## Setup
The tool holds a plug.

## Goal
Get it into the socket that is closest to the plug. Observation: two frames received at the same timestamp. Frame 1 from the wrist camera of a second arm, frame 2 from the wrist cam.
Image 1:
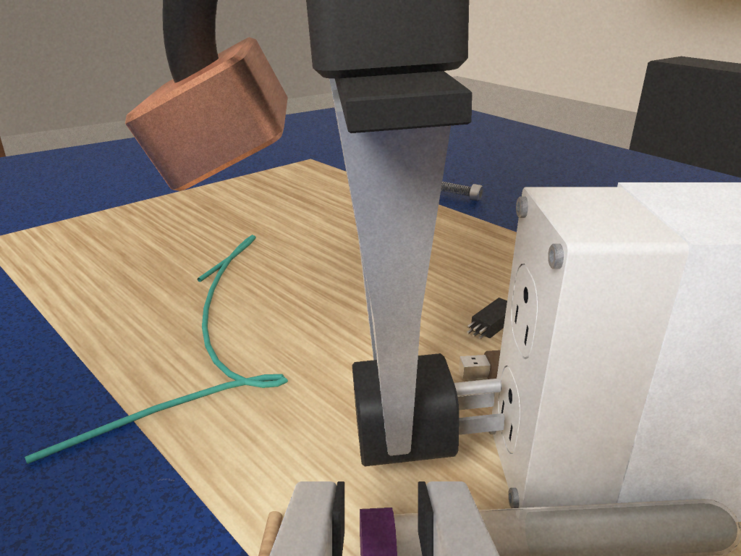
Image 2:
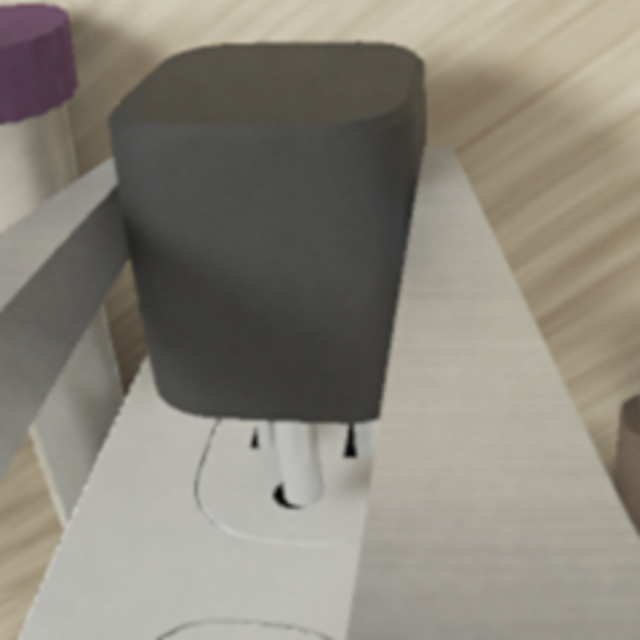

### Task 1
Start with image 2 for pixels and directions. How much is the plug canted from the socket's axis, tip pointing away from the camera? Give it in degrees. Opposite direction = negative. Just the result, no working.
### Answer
-4

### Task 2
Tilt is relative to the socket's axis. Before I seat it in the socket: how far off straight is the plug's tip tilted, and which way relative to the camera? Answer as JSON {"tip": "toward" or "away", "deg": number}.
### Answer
{"tip": "toward", "deg": 4}

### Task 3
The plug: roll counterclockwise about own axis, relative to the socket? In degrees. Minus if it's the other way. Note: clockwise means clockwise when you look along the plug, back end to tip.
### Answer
1

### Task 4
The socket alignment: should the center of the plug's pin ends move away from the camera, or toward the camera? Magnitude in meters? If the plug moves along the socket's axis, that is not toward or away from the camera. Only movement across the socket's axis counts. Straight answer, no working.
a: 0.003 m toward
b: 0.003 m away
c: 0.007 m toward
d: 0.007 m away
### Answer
b

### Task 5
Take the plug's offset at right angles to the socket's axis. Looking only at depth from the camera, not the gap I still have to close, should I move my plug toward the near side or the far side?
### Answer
Toward the far side.
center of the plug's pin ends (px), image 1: [499, 398]
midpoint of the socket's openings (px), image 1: [508, 409]
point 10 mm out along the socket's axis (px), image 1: [480, 409]
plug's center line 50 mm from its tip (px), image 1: [358, 413]
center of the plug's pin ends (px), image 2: [312, 464]
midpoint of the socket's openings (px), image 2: [300, 462]
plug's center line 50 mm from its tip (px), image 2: [273, 84]
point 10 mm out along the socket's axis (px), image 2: [296, 406]
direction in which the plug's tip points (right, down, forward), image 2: [-0.01, 0.92, 0.39]
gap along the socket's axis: 0.003 m
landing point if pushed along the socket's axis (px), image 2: [313, 481]
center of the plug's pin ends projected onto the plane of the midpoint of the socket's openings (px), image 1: [508, 398]
